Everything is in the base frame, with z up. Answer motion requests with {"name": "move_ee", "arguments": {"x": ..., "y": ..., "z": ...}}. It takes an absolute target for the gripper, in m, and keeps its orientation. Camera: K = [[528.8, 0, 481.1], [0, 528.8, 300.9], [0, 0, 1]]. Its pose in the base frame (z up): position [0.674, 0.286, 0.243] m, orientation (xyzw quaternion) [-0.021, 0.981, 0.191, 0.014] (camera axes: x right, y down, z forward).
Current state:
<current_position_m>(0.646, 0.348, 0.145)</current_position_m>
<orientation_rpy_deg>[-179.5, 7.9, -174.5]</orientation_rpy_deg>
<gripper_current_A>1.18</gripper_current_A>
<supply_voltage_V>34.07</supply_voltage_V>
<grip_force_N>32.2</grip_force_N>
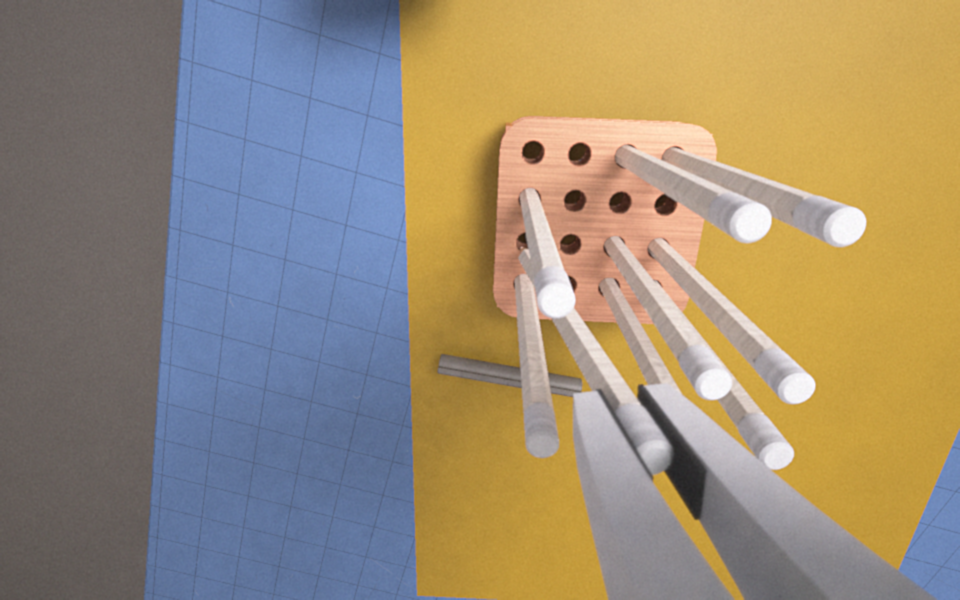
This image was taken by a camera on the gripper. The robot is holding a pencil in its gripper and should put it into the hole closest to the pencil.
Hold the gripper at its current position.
{"name": "move_ee", "arguments": {"x": 0.646, "y": 0.348, "z": 0.145}}
